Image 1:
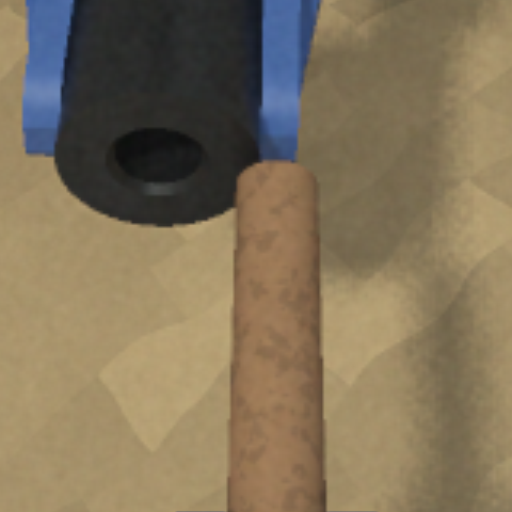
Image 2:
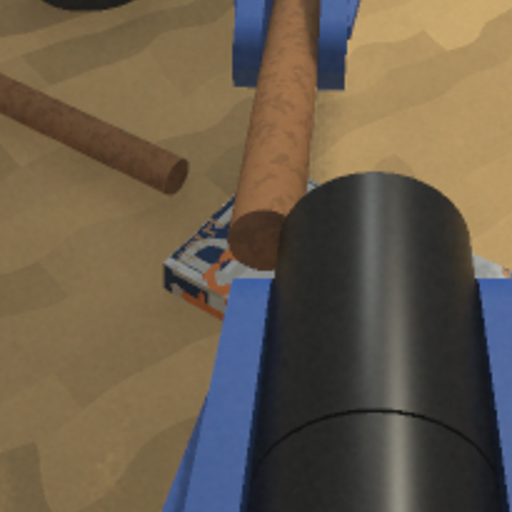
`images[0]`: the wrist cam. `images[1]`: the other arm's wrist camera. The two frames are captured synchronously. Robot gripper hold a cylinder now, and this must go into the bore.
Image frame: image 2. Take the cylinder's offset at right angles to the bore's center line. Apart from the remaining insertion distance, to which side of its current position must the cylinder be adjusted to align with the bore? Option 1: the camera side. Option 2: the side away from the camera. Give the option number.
1

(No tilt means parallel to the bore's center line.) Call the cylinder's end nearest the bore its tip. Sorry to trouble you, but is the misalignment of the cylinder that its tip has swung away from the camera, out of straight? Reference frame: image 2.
No

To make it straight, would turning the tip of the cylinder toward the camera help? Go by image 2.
No
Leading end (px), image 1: (277, 185)
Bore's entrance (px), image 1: (157, 162)
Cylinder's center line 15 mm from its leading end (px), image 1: (276, 330)
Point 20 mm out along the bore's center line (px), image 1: (141, 350)
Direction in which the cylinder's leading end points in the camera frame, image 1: [0.01, -0.67, 0.74]
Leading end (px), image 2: (264, 240)
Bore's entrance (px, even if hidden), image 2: (374, 249)
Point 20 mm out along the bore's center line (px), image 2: (374, 123)
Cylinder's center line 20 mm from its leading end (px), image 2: (281, 125)
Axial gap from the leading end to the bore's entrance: 2 mm
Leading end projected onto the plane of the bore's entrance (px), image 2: (262, 254)
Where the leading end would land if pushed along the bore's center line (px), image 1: (277, 170)
